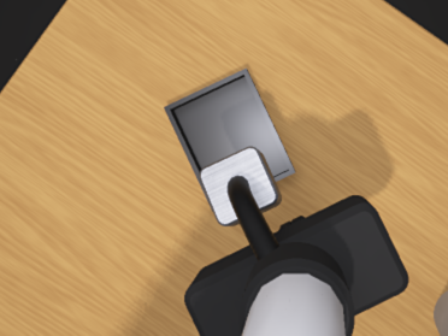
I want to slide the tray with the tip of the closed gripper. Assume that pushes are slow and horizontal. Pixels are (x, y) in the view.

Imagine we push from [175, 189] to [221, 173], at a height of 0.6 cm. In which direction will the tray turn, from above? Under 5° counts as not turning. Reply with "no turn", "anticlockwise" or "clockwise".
anticlockwise
